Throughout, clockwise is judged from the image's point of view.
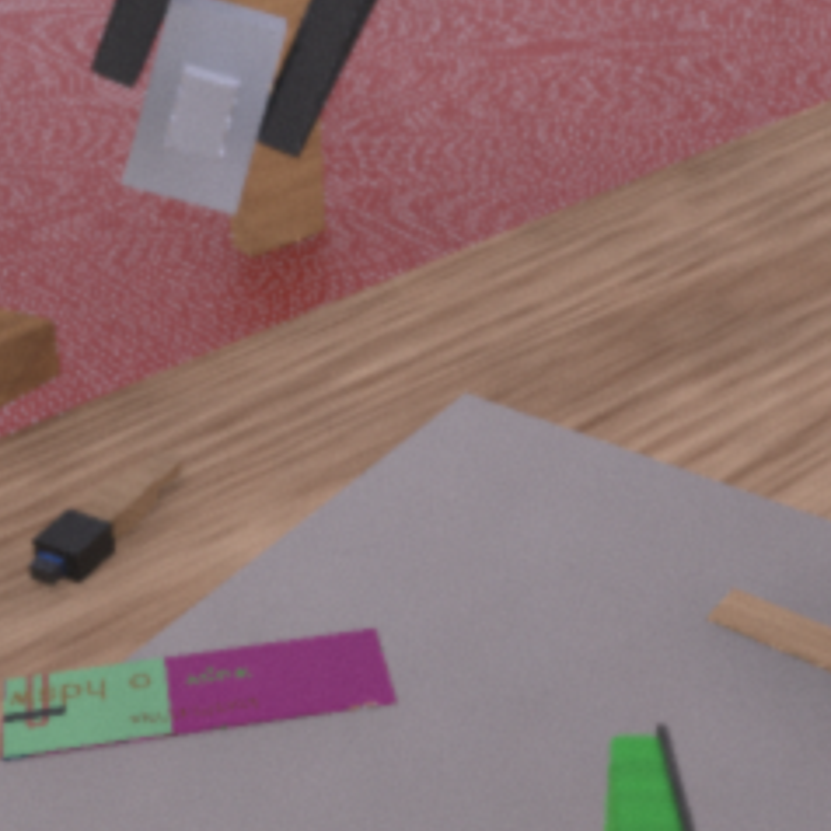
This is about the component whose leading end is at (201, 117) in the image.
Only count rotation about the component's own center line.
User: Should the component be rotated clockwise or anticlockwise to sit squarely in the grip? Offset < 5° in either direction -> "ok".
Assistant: clockwise
